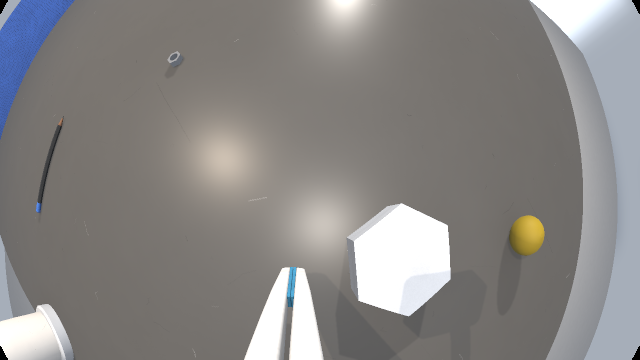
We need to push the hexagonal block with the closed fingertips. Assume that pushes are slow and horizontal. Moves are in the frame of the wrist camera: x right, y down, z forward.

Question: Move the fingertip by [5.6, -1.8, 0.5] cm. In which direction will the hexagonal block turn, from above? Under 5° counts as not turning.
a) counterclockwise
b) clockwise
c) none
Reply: b

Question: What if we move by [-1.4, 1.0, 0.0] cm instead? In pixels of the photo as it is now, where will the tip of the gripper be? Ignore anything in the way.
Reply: [269, 286]

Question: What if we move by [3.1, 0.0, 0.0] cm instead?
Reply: [349, 272]
